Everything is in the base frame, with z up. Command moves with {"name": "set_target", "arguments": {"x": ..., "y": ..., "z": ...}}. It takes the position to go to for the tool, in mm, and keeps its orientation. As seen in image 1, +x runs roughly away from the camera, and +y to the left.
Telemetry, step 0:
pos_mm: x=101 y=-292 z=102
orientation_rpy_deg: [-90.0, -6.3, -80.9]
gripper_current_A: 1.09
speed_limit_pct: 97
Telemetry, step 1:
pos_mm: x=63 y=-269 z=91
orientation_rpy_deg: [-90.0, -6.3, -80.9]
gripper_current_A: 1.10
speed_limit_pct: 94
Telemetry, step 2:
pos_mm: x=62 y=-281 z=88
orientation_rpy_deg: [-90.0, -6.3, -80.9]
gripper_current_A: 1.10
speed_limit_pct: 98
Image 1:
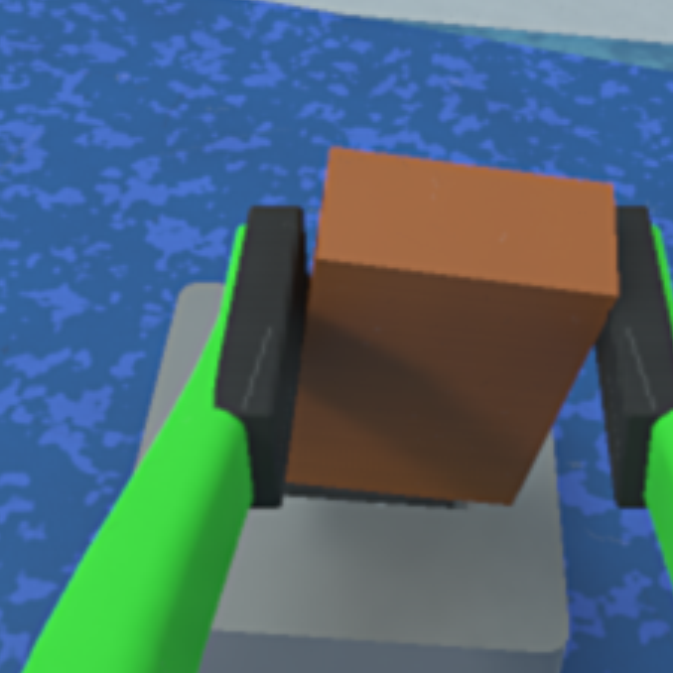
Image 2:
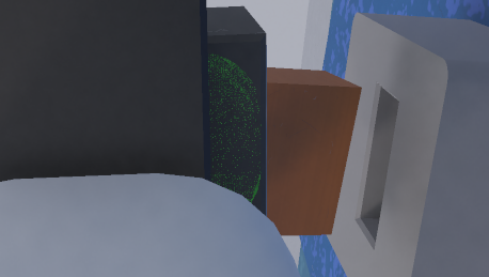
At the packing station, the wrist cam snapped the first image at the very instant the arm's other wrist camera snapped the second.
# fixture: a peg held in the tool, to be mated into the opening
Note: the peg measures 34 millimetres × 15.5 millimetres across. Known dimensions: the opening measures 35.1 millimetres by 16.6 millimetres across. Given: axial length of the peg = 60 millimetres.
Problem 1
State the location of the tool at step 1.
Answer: x=63 y=-269 z=91

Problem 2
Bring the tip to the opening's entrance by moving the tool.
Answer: {"name": "set_target", "arguments": {"x": 71, "y": -274, "z": 73}}

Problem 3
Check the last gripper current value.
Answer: 1.10 A
